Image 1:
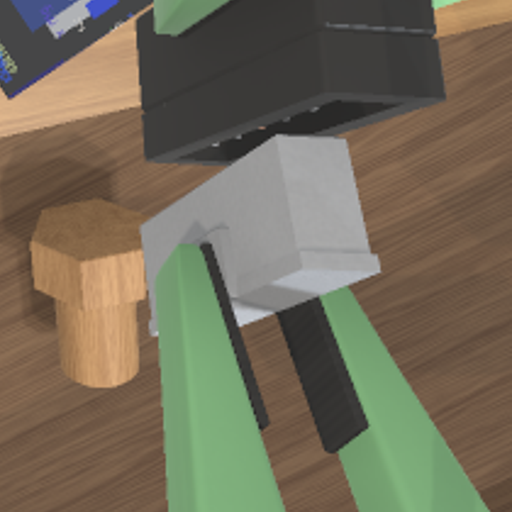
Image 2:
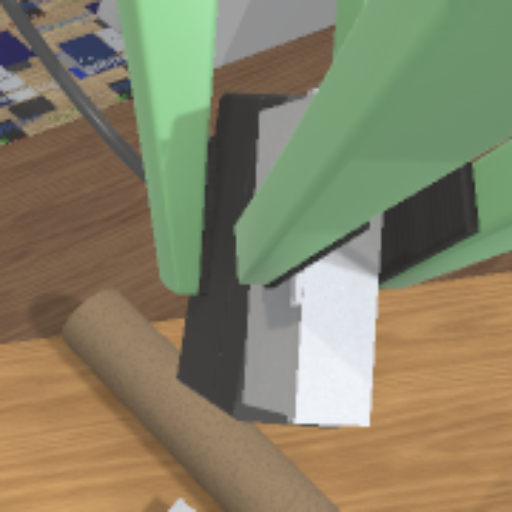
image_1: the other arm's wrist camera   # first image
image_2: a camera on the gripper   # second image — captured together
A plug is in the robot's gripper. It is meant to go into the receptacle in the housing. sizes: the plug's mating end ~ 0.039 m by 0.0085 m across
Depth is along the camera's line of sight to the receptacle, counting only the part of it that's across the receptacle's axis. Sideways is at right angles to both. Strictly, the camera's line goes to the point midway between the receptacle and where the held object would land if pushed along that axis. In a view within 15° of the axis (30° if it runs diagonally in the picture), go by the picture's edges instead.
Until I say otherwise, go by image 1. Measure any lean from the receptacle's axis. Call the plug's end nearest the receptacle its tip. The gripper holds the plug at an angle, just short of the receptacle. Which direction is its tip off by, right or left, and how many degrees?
Left, 4.1 degrees
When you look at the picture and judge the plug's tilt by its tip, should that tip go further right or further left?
The tip should go further right.
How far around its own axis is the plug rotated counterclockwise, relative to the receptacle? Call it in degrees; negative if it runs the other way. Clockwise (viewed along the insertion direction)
2.5
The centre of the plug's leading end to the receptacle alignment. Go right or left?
right
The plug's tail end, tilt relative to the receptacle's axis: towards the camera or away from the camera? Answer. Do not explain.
towards
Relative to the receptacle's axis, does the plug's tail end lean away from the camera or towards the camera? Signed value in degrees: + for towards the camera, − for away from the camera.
7.7
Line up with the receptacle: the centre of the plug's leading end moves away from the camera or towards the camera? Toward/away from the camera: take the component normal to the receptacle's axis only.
away
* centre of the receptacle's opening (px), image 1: [274, 135]
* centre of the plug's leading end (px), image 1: [230, 185]
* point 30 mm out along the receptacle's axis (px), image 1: [297, 360]
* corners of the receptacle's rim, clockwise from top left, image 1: [173, 159], [335, 100], [403, 104], [227, 162]
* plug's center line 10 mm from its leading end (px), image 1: [242, 259]
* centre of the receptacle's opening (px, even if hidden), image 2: [314, 266]
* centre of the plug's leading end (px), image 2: [282, 259]
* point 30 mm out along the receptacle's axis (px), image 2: [431, 304]
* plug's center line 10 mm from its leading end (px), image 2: [317, 258]
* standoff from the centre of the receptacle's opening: 7.6 mm
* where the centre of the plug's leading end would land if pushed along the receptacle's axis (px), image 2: [258, 251]
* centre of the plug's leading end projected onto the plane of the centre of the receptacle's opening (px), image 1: [225, 129]
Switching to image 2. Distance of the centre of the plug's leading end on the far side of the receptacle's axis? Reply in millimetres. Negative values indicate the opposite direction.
-8.1
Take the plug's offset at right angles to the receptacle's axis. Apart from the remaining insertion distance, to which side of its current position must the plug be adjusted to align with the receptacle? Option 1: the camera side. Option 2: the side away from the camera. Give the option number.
2
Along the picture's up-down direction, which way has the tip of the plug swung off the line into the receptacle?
Downward
